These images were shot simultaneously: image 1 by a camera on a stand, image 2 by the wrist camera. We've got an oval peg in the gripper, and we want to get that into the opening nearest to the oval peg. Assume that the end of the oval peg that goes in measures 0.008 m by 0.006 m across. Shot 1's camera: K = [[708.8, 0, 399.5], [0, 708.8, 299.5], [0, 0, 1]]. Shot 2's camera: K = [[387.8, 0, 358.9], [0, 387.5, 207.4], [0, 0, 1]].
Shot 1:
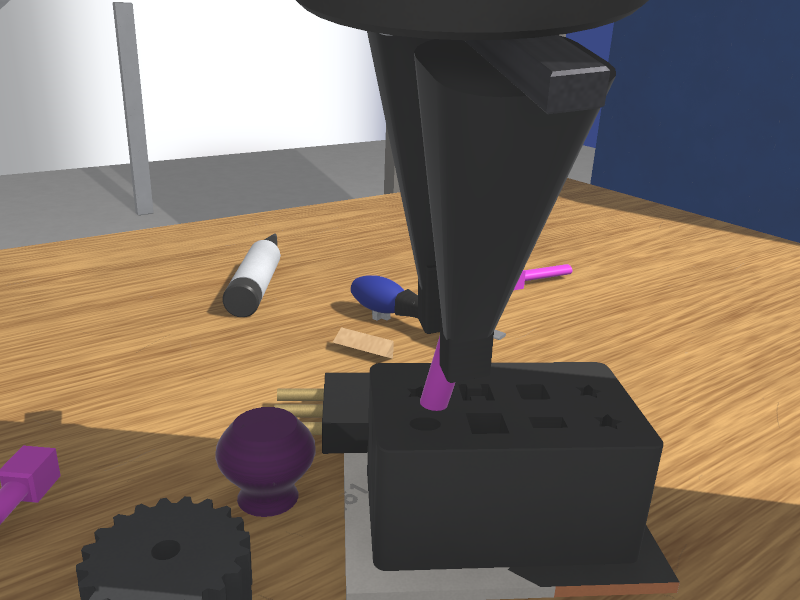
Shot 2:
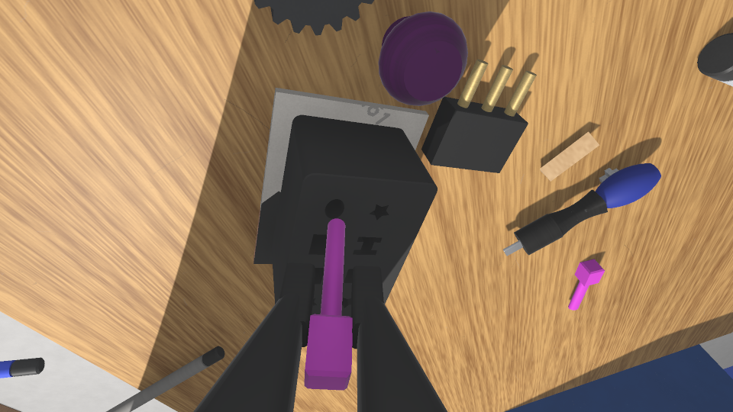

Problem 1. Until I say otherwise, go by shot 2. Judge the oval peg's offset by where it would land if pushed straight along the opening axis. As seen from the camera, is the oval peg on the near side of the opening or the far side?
far

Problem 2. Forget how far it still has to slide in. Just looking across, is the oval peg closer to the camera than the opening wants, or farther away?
farther away

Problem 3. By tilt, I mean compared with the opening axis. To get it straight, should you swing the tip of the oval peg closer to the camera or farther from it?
farther

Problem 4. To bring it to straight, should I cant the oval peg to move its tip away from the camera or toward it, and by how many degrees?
Tip away from the camera, 4.3°

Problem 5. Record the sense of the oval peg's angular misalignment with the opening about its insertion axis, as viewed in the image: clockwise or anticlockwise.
anticlockwise

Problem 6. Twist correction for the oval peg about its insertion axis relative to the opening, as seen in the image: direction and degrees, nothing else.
clockwise 8.7°

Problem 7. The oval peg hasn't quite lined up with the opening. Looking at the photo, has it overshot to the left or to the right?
It has overshot to the left.

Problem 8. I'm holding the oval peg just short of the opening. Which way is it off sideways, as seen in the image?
Left.

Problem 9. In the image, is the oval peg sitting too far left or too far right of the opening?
Left

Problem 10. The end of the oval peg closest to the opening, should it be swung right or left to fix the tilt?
It should be swung left.
